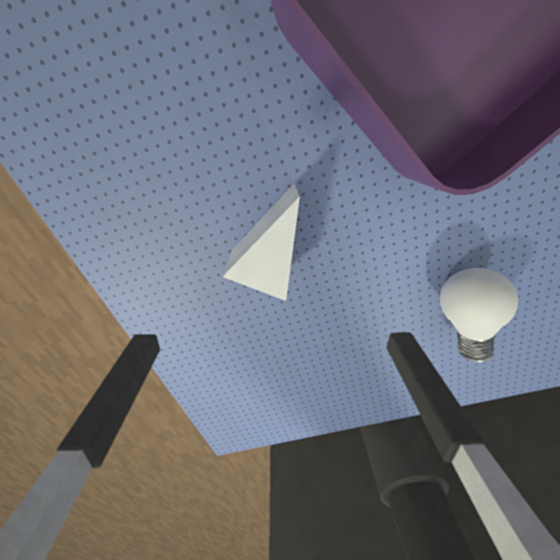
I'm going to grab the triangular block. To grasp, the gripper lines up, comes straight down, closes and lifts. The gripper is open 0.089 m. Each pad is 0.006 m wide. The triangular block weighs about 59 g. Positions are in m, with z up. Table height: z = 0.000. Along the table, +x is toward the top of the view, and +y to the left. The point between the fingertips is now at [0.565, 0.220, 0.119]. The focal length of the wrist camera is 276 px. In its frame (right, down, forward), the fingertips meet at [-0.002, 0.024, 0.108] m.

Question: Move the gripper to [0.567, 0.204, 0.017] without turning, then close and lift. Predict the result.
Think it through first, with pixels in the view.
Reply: Open fingertips: [234, 243] and [359, 243]
Their height above the table: 0.017 m
Way in: clear.
The fingers overlap it by 0.027 m from their tips.
Width at the pads: 0.027 m
Once gripped, the pads press on it about 20° from head-on.
Weight: about 59 g
Center of mass: [268, 248], 0.004 m horizontally from the middle of where it's gripped
The pads can hold that.
Answer: It's held firmly, and lifts cleanly.

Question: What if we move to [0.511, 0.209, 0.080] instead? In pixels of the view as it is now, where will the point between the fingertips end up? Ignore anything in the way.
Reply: [293, 367]

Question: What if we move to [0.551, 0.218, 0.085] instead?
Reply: [278, 318]

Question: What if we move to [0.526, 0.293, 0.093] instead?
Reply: [139, 367]

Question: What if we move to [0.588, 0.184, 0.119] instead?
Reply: [378, 291]
